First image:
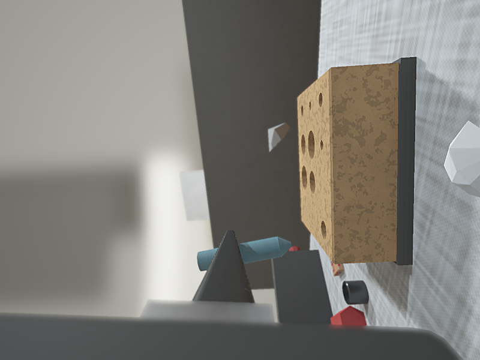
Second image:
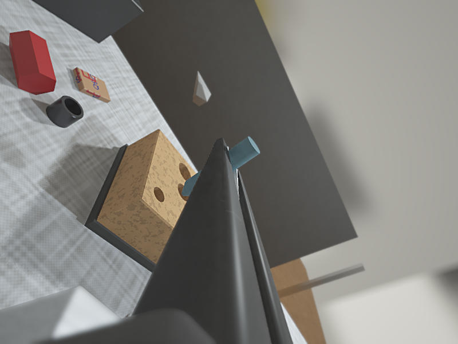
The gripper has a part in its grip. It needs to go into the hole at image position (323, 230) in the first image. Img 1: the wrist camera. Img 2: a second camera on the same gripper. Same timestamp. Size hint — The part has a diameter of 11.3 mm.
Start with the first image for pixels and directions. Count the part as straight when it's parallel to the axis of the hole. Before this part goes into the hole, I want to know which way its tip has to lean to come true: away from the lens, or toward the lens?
Away from the lens
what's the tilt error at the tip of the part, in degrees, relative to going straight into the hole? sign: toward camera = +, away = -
+5°
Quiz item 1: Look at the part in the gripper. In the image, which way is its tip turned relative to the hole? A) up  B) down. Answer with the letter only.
A
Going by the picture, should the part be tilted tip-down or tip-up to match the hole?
tip-down
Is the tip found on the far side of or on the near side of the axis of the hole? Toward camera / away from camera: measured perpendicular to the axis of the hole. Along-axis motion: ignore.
Near side
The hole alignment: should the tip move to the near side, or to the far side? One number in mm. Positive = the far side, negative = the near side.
13
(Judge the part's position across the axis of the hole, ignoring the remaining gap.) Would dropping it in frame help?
No
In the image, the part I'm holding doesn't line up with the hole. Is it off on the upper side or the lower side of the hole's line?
lower
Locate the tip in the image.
[291, 244]
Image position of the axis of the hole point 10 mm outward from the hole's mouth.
[307, 230]
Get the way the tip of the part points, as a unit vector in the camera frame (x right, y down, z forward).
[0.98, -0.20, -0.08]
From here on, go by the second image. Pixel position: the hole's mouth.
[159, 194]
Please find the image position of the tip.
[183, 194]
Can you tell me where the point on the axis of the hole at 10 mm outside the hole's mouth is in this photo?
[171, 188]
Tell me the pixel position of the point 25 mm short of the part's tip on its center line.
[214, 172]
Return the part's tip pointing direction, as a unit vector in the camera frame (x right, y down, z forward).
[-0.79, 0.53, 0.30]
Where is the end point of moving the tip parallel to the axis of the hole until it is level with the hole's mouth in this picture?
[153, 208]
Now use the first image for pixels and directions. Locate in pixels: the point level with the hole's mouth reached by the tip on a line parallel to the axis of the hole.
[331, 242]
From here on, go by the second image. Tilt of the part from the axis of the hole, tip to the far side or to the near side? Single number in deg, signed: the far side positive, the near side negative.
3
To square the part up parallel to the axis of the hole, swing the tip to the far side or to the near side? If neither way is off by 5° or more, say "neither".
neither
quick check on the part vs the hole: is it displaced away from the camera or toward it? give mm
toward the camera, 14 mm
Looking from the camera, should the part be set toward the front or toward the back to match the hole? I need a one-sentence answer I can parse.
It should be set toward the back.
